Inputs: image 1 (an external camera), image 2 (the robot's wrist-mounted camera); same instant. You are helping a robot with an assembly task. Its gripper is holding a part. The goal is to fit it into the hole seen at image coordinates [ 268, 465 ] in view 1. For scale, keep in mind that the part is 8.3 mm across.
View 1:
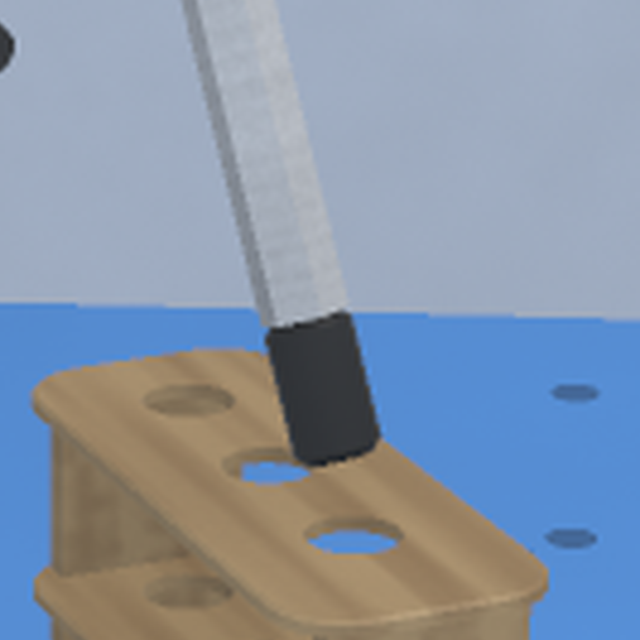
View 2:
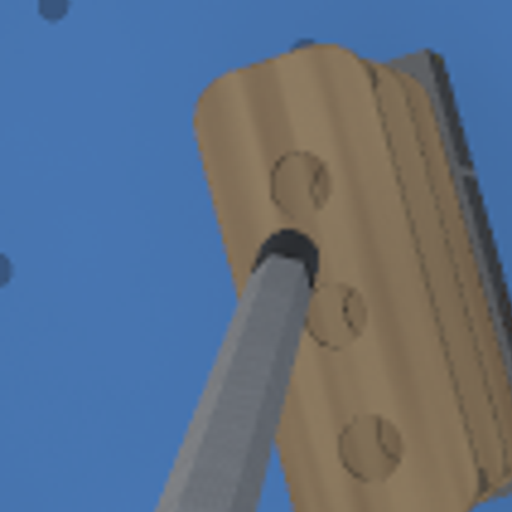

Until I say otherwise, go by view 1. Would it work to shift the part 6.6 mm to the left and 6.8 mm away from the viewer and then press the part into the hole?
Not yet. Tilt the part's back end 14.5° to the right and 12.9° toward the viewer, pivoting on its leading end. Then make that move, and guide it straight in.
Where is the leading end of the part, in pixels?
(340, 457)
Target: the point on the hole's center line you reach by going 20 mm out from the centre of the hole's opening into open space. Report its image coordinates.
(270, 262)
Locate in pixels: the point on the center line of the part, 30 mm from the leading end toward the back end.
(262, 140)
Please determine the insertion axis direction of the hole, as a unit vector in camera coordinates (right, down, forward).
[0.03, 0.92, 0.39]
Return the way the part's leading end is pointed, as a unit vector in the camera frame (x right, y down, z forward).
[0.25, 0.96, 0.15]
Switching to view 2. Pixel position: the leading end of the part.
(289, 257)
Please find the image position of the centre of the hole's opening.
(335, 314)
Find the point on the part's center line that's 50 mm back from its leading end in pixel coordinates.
(249, 381)
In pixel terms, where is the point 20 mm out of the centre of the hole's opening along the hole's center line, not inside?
(290, 321)
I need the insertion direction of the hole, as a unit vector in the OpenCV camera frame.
[0.22, 0.04, 0.97]
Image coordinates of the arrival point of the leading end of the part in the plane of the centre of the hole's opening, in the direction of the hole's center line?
(297, 257)
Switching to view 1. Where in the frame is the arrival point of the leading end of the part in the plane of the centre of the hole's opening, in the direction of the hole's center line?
(339, 493)
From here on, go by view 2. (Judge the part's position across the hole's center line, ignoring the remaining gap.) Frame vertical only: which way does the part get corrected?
Toward the bottom
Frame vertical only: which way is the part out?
Toward the top
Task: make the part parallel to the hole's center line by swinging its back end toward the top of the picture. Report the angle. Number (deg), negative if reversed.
+15.7
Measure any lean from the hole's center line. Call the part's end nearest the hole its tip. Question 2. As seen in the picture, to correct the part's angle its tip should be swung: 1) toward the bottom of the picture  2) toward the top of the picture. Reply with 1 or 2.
1
